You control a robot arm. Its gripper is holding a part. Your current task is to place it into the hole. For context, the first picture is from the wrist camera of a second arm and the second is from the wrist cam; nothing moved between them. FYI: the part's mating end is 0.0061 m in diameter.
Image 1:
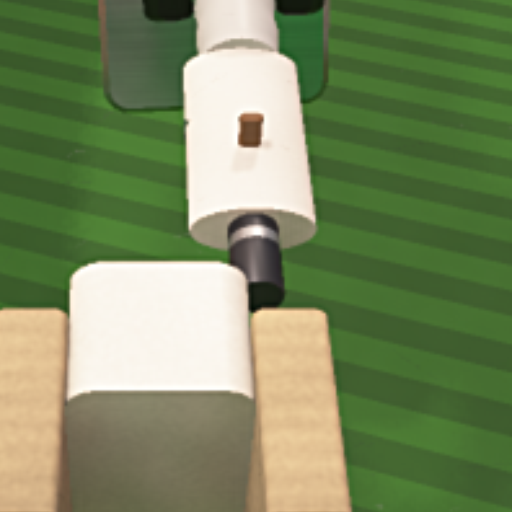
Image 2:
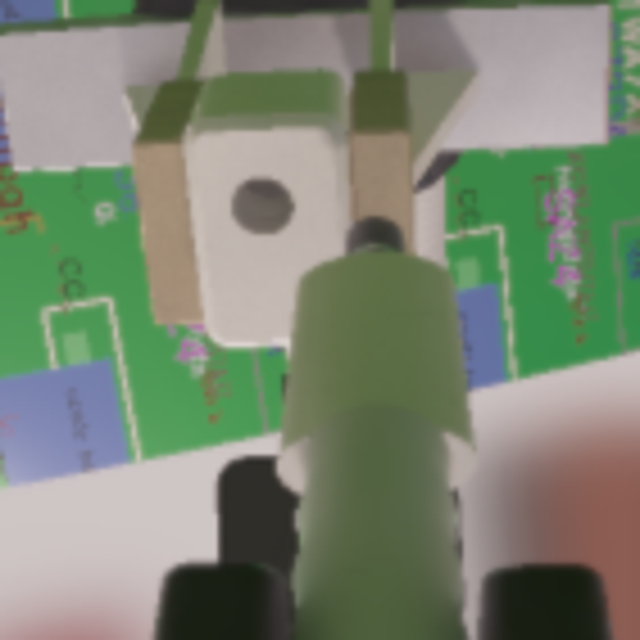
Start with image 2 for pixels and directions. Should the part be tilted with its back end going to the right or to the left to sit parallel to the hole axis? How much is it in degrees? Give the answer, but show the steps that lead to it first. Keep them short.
Tip at (375,241)
50 mm back along its center line: (378,564)
If it were straight, that would be at (378,564)
The difference has a component of 0.0 px to the right
At about 14.8 px/mm, that's 0.0 / 14.8 = 0.0 mm
Its back end leans asin(0.0 / 50) = 0° that way
So: 0°
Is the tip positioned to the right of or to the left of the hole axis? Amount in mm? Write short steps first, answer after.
Tip at (375,241), hole at (262,206)
Gap along the axis ≈ 8.6 mm
Pushed straight in, it lands at (375,207)
Its miss has a component of 112.2 px to the right
Scale that way ≈ 9.28 px/mm
Offset = 112.2 / 9.28 = 12.1 mm
So: 12.1 mm right
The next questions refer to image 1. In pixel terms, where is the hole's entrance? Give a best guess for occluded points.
(151,363)
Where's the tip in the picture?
(258,297)
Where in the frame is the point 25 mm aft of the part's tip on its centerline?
(245,141)
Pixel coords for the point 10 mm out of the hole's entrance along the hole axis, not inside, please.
(150,291)
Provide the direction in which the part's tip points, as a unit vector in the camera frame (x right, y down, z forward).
[0.00, 0.71, -0.70]
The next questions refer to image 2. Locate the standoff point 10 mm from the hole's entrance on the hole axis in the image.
(254,247)
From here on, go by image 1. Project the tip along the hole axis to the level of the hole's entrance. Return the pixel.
(263,360)
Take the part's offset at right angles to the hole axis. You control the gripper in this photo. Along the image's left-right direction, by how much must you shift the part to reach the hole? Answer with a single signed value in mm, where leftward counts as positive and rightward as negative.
+12.1 mm
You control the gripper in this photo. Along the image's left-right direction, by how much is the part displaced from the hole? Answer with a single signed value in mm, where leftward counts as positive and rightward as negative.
-12.1 mm
